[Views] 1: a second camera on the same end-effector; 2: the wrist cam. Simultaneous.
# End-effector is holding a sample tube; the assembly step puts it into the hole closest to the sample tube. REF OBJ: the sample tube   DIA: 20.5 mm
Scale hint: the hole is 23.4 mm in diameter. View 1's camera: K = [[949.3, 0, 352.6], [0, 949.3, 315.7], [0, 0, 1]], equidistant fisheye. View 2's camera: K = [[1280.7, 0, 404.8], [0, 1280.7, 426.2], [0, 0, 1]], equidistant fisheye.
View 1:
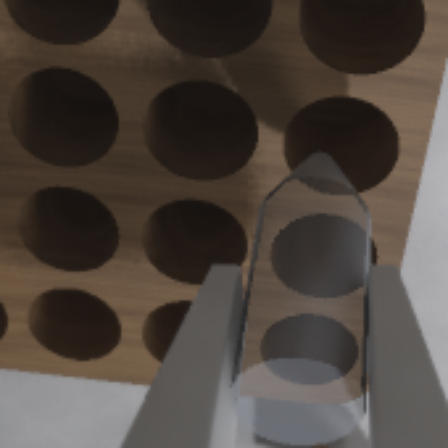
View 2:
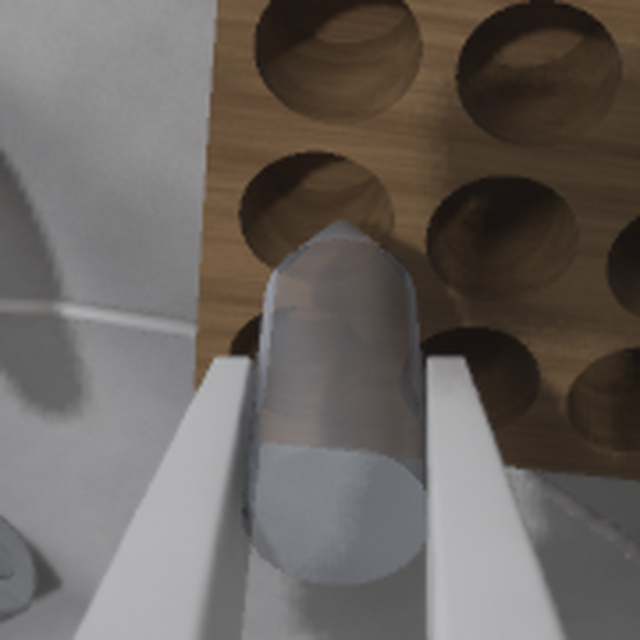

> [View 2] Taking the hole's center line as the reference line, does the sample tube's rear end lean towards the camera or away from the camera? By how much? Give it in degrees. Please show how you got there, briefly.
If it were straight, the sample tube would be seen about 34° from end-on
It's seen about 30° from end-on
Its rear end leans 34 - 30 = 4° towards the camera, so its tip points away from the camera
Answer: Towards, 4°
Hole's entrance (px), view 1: [341, 147]
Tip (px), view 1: [320, 162]
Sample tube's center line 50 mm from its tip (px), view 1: [302, 350]
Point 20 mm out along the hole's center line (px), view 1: [340, 204]
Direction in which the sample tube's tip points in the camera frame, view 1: [0.03, -0.71, 0.71]
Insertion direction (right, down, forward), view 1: [0.00, -0.66, 0.75]
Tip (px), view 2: [342, 236]
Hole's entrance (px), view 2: [316, 219]
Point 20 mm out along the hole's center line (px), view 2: [308, 297]
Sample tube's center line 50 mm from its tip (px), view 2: [337, 454]
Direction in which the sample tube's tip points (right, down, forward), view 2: [-0.03, -0.62, 0.78]
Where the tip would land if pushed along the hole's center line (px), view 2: [343, 217]
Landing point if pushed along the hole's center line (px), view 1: [321, 148]
